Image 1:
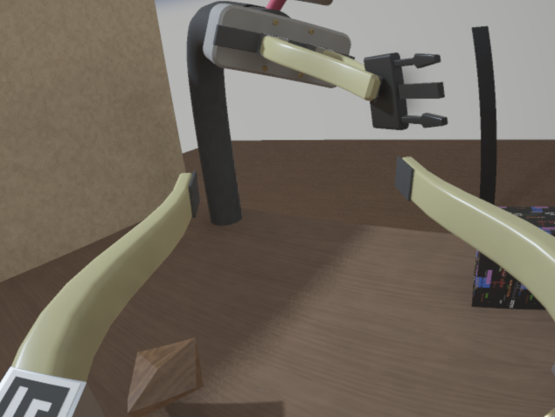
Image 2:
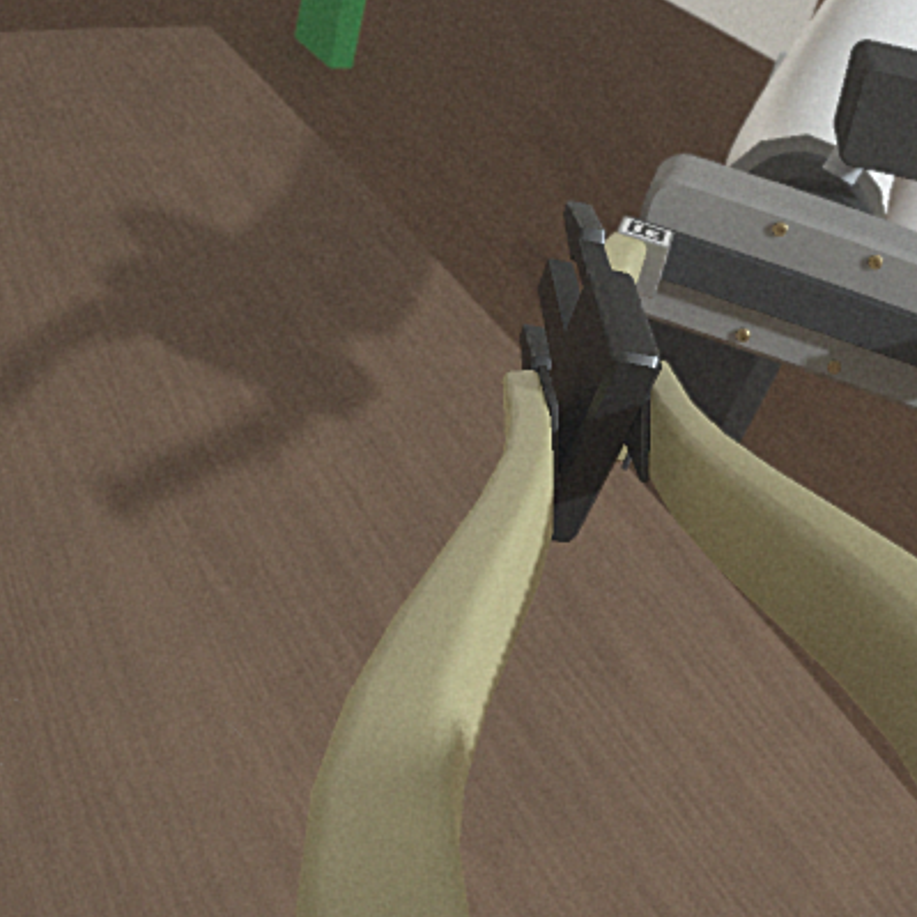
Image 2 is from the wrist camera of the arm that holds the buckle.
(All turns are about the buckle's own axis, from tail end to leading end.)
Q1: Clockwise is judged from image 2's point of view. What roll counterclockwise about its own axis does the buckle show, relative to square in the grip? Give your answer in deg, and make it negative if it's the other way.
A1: -18

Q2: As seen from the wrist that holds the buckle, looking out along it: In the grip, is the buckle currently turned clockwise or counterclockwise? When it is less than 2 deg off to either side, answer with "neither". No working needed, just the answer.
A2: clockwise
